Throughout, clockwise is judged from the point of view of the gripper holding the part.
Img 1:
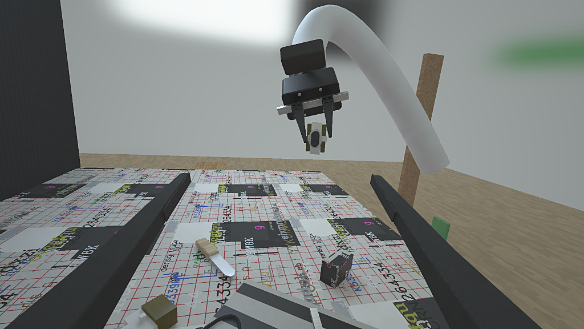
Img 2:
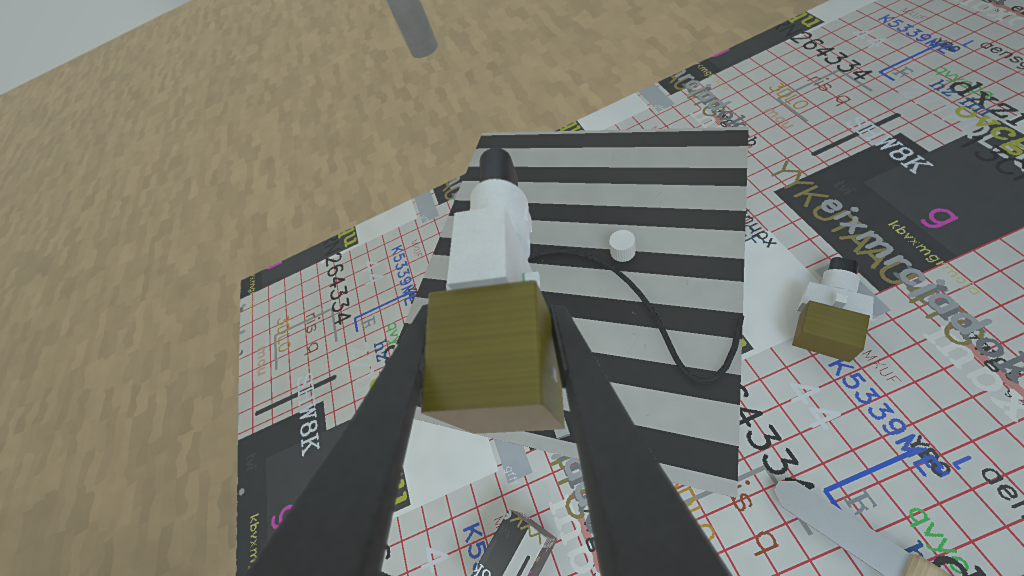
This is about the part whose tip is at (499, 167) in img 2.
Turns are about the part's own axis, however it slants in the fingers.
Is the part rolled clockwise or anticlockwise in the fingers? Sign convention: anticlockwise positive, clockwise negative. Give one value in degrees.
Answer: 16
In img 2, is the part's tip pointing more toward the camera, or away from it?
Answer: away
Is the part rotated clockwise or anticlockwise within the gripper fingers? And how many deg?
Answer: 16° anticlockwise
